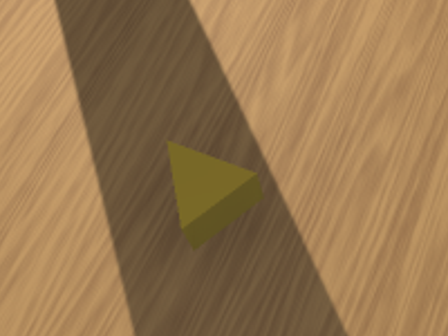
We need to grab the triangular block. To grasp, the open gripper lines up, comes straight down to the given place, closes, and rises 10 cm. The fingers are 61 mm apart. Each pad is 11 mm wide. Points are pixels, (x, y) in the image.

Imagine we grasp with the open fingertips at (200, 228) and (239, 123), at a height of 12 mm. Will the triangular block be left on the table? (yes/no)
yes
